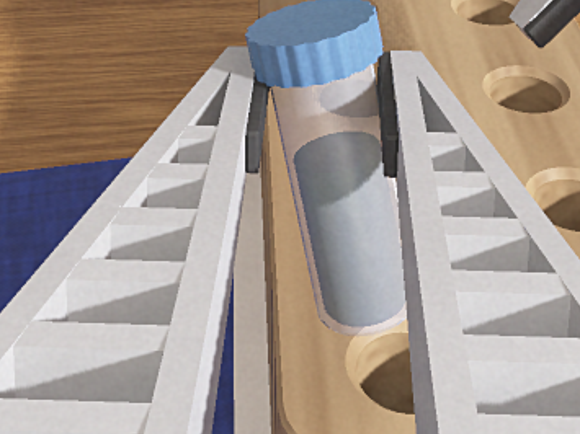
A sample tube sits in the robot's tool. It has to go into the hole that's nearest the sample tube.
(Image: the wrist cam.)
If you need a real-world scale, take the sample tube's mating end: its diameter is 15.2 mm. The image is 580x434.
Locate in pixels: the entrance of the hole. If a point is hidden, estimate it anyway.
[407, 363]
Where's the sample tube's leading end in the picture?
[368, 307]
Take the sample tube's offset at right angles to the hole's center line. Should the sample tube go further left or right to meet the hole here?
right
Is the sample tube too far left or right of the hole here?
left
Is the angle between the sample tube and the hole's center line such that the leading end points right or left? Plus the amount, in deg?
right, 13°
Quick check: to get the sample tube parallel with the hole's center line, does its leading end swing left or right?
left
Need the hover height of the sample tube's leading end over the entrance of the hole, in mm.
10.4 mm
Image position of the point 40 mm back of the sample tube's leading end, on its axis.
[317, 56]
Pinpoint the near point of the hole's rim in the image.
[406, 404]
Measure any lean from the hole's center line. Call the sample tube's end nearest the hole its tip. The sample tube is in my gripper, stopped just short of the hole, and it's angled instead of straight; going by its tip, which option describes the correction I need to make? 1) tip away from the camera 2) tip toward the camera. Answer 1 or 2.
1
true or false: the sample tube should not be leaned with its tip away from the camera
false
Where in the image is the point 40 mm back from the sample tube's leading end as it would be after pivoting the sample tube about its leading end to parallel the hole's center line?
[378, 74]
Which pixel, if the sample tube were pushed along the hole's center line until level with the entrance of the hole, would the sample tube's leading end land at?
[366, 362]
